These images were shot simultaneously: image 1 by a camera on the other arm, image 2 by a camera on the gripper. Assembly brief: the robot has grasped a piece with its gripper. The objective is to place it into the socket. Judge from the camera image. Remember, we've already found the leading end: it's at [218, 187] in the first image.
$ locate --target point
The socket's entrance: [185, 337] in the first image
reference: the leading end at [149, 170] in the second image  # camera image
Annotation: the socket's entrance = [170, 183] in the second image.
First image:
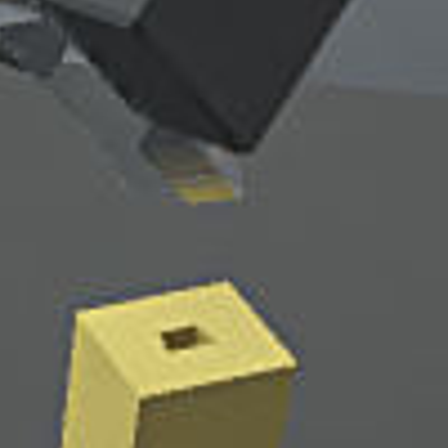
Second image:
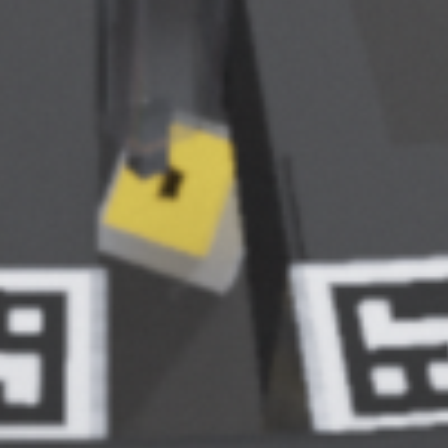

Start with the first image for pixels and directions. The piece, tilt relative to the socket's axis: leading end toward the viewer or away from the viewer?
Away
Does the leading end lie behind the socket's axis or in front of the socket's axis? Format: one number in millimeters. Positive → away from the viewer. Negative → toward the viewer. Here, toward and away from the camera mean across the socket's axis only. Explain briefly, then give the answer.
Leading end at [218, 187], socket at [185, 337]
Gap along the axis ≈ 18.6 mm
Pushed straight in, it lands at [192, 346]
Its miss has a component of 7.6 px toward the viewer
Scale that way ≈ 5.9 px/mm
Offset = 7.6 / 5.9 = 1.3 mm
Answer: -1.3
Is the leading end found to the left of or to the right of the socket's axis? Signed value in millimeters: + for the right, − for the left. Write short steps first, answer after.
Leading end at [218, 187], socket at [185, 337]
Gap along the axis ≈ 18.6 mm
Pushed straight in, it lands at [192, 346]
Its miss has a component of 8.8 px to the right
Scale that way ≈ 10.13 px/mm
Offset = 8.8 / 10.13 = 0.9 mm
Answer: 0.9
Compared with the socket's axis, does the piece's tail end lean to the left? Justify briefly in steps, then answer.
Leading end at [218, 187]
10 mm back along its center line: [172, 136]
If it were straight, that would be at [233, 92]
The difference has a component of 53.9 px to the left
At about 11.23 px/mm, that's 53.9 / 11.23 = 4.8 mm
Its tail end leans asin(4.8 / 10) = 29° that way, so its leading end points to the right
Answer: Yes
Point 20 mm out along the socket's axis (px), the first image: [212, 165]
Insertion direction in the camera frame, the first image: [-0.01, 0.75, 0.66]
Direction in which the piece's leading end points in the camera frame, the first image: [0.56, 0.34, 0.75]
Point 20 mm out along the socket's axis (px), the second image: [160, 173]
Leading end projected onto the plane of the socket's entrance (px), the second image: [160, 180]
